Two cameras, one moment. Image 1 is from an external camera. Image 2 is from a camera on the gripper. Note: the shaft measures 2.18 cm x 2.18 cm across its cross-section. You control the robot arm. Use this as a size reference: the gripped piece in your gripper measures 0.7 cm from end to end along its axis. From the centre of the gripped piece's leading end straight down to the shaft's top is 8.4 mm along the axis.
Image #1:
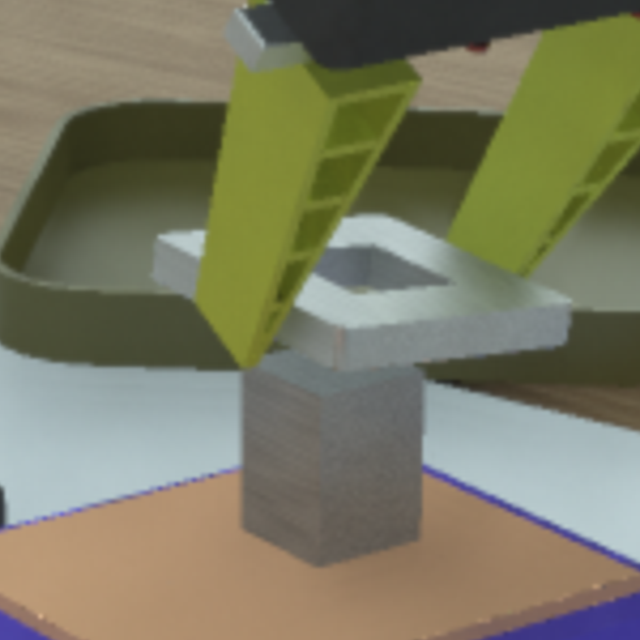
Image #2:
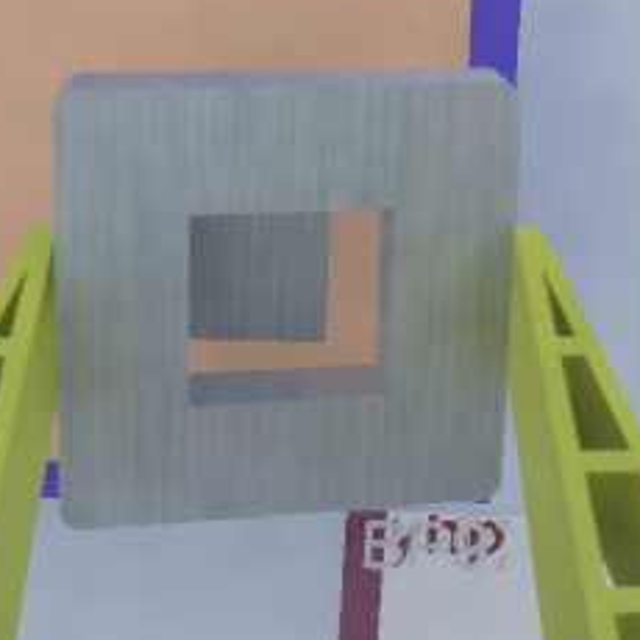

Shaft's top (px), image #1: [333, 365]
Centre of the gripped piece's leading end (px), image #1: [358, 311]
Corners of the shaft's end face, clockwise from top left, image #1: [241, 360], [344, 335], [425, 370], [321, 396]
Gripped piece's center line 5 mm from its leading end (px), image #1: [362, 282]
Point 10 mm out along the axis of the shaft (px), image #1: [333, 308]
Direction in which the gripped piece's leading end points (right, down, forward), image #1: [-0.13, 0.93, 0.34]
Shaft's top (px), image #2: [241, 257]
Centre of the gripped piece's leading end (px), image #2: [284, 280]
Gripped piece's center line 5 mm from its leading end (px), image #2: [288, 298]
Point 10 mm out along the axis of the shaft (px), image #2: [237, 287]
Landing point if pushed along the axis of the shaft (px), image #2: [284, 255]
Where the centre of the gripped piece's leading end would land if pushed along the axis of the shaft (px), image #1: [357, 358]
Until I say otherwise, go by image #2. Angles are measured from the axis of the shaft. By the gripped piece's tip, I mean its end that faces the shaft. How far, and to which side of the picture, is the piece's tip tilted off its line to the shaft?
6.6° to the left
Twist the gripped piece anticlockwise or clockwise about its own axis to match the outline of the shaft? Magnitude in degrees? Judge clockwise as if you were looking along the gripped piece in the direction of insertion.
1.2° clockwise
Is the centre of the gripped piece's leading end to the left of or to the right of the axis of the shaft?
Right
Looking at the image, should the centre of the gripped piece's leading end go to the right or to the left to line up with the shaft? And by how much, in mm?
5.4 mm left
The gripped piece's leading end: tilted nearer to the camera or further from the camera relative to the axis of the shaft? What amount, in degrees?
2.5° nearer
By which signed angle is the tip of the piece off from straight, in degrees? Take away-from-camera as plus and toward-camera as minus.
-2.5°
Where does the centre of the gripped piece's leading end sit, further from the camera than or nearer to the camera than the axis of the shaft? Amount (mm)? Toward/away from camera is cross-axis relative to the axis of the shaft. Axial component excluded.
0.5 mm nearer
